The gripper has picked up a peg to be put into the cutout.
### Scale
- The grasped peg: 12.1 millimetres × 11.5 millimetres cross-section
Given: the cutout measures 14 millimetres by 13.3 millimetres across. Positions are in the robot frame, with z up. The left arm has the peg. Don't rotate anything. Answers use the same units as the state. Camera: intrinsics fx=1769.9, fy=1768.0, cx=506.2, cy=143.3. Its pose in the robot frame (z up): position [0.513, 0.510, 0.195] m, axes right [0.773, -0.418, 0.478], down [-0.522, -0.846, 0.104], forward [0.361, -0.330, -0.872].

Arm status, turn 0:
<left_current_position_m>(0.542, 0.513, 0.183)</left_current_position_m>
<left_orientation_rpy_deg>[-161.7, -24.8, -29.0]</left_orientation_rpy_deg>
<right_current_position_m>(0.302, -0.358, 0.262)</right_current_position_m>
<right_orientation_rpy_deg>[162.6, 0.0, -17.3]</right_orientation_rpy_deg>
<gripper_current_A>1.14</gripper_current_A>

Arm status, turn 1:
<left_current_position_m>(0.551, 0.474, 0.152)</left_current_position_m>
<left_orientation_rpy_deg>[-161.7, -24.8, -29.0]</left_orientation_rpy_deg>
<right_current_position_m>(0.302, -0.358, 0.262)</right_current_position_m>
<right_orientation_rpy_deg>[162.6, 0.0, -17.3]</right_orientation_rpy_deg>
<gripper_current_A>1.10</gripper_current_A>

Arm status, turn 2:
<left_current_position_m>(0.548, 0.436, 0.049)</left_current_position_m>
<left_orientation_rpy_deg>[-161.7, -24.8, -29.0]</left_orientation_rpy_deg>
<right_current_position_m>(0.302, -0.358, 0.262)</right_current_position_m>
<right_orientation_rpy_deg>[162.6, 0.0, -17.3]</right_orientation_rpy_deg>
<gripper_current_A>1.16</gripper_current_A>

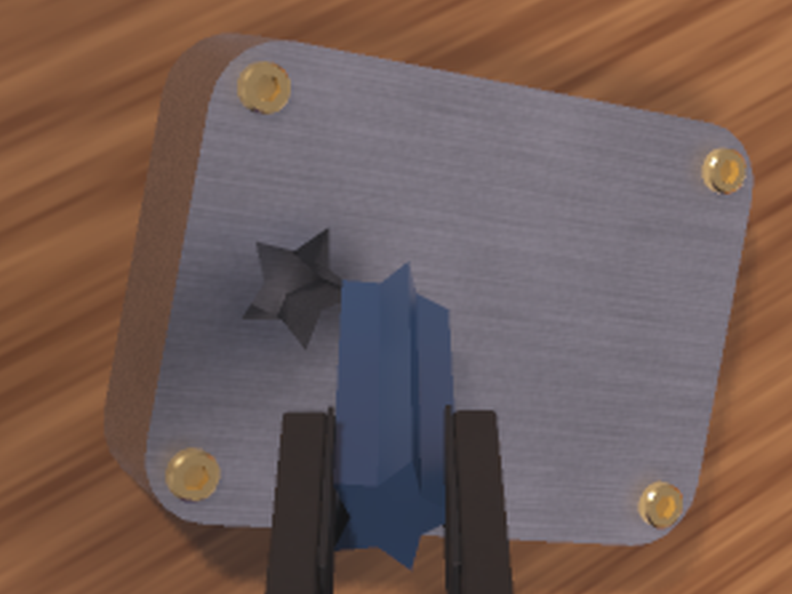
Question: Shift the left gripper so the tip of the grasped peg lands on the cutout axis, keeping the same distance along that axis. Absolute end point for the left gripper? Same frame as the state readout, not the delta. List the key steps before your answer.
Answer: Now at (0.548, 0.436, 0.049)
Move by (-0.006, 0.005, 0.000)
x: 0.548 - 0.006 = 0.542
y: 0.436 + 0.005 = 0.441
z: 0.049 + 0.000 = 0.049
Answer: (0.542, 0.441, 0.049)
